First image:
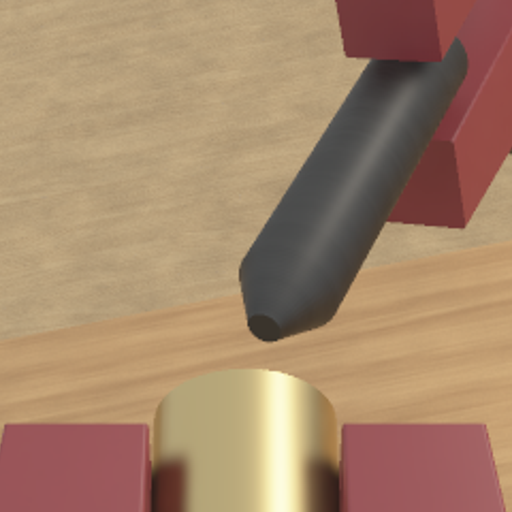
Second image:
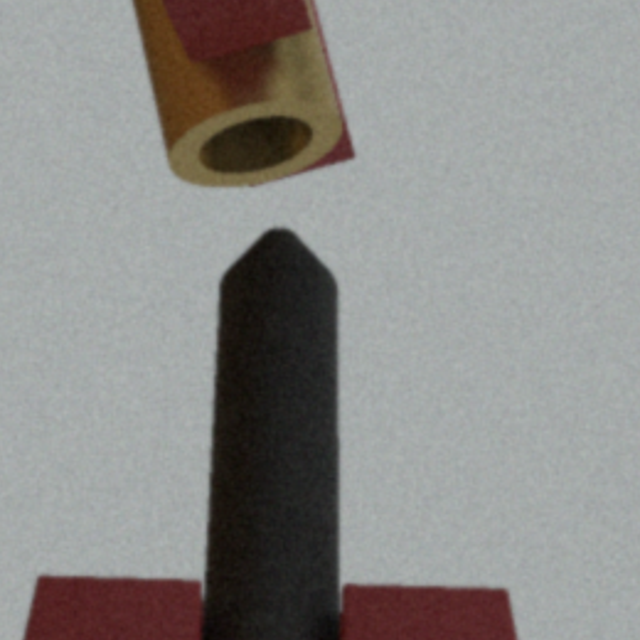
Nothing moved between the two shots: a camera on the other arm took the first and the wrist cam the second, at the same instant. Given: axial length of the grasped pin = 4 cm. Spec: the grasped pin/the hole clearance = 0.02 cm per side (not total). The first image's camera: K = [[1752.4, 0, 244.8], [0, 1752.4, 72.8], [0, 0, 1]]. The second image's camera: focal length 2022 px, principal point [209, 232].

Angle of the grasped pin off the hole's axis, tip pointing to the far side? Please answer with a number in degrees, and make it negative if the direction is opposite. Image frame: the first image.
-10
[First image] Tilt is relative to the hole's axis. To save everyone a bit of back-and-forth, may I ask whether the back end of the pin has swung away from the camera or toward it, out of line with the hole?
Away
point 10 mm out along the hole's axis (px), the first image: [245, 314]
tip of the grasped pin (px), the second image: [279, 240]
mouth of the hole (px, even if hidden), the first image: [245, 424]
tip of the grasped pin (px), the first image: [264, 328]
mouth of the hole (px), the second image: [255, 145]
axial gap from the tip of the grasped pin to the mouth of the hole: 9 mm
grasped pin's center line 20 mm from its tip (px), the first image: [352, 179]
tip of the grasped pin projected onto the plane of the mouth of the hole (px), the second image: [254, 137]
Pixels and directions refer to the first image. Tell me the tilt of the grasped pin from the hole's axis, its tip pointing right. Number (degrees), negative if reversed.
-22
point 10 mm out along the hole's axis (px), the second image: [285, 266]
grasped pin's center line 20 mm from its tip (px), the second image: [274, 459]
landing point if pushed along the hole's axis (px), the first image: [265, 422]
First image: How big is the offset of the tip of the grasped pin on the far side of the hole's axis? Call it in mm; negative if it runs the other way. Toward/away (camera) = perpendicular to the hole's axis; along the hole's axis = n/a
0
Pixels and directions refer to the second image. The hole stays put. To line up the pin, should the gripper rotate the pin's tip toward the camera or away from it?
Rotate the tip 22° toward the camera.
